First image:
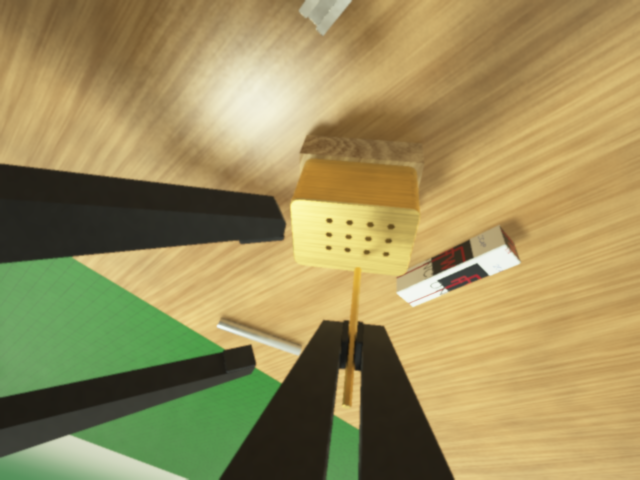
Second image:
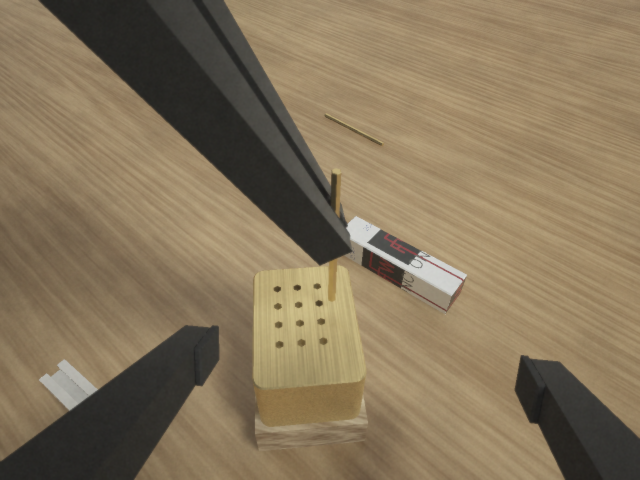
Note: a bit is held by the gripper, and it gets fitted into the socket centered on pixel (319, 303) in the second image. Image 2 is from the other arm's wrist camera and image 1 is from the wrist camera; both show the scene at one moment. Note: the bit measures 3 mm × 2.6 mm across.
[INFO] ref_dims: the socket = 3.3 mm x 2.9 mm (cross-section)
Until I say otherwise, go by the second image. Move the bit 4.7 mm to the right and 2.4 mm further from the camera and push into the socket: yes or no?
No. That move goes the wrong way. Shift the bit 4.7 mm to the left and 2.4 mm further from the camera. Then slide it straight in.
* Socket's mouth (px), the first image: [366, 252]
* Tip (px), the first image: [357, 268]
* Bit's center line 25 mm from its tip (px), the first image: [354, 317]
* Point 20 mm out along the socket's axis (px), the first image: [363, 288]
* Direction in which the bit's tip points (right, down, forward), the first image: [0.14, -0.68, 0.72]
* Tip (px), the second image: [331, 299]
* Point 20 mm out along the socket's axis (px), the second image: [319, 269]
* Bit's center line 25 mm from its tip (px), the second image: [333, 252]
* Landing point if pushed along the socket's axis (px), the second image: [331, 308]
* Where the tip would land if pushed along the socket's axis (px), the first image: [359, 258]
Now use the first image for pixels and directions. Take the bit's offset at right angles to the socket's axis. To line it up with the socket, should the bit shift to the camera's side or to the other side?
the camera's side
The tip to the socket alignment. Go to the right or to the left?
Right
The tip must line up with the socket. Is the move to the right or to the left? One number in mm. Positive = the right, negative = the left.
3.0
